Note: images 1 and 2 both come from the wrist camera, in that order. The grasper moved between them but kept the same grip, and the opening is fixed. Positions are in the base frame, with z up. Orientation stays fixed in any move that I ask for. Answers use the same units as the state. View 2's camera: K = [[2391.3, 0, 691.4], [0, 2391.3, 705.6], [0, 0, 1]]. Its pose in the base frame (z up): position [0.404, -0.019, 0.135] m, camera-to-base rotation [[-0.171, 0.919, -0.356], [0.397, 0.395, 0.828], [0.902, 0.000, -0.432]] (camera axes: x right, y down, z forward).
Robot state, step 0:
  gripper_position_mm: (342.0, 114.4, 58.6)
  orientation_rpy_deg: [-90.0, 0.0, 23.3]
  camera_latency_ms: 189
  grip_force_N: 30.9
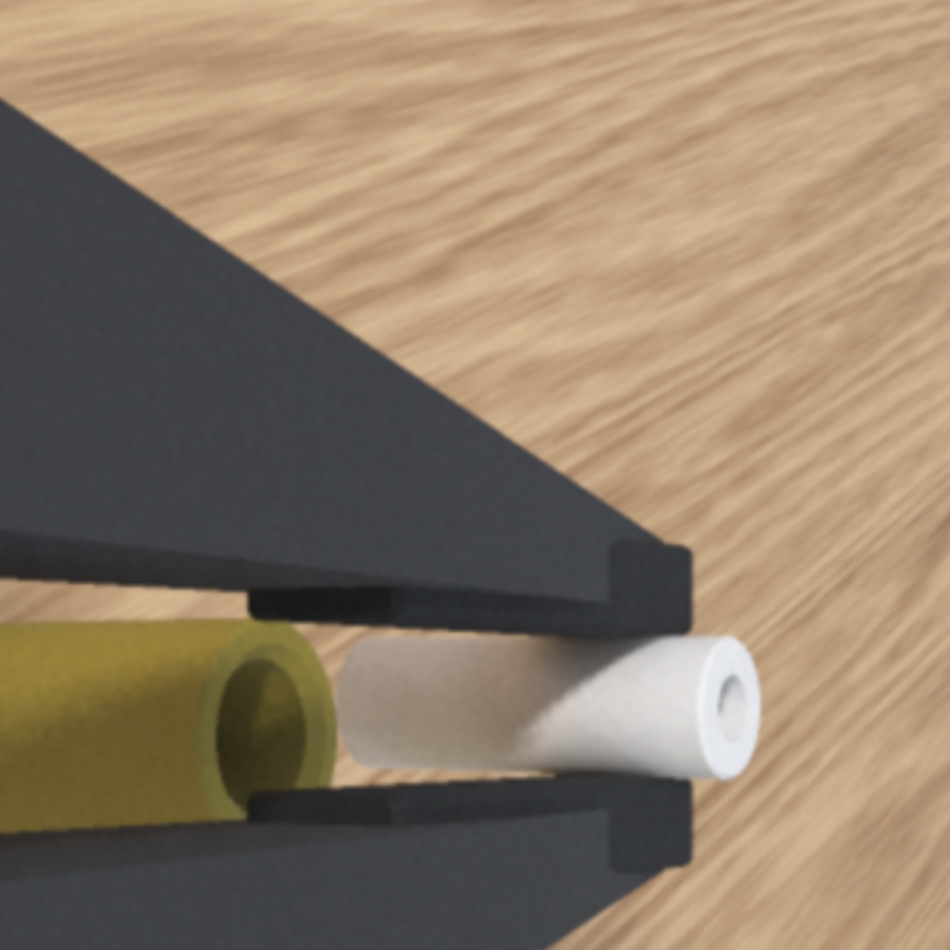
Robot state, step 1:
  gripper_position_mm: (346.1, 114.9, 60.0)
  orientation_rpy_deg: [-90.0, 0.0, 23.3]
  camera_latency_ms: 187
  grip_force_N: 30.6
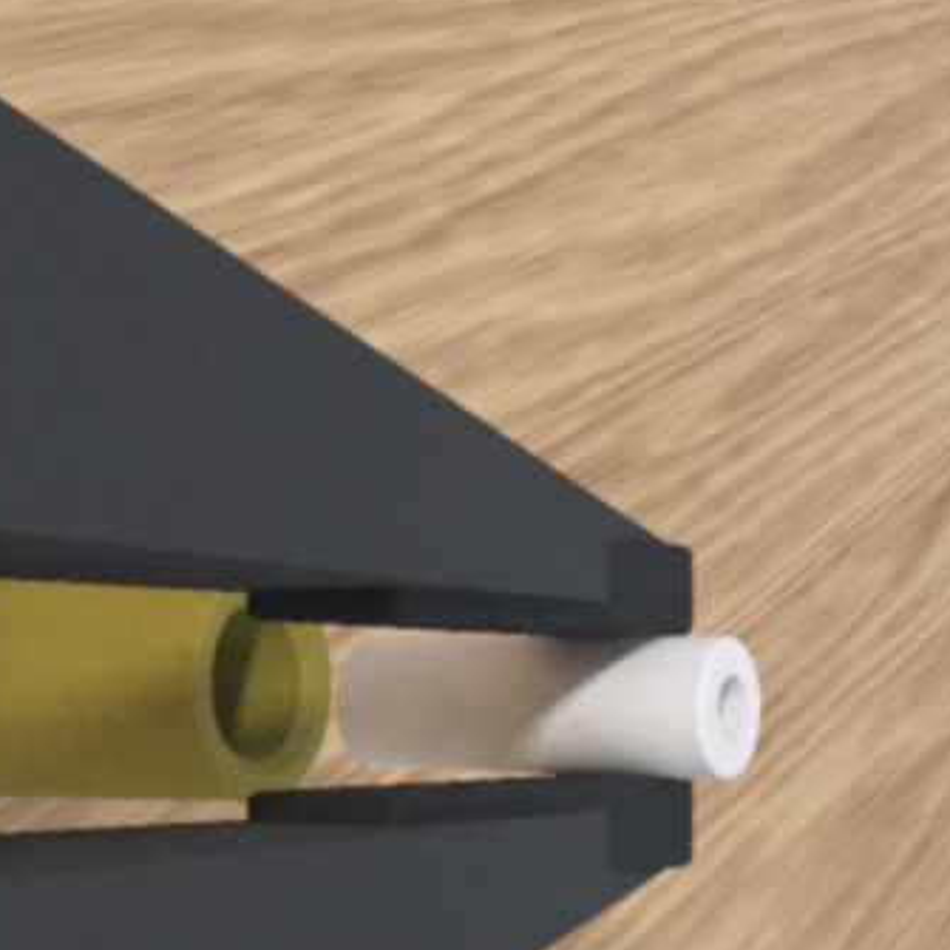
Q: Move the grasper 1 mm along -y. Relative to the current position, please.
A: (0.0, -1.0, 0.0)
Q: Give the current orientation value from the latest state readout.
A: [-90.0, 0.0, 23.3]
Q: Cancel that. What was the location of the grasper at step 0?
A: (342.0, 114.4, 58.6)
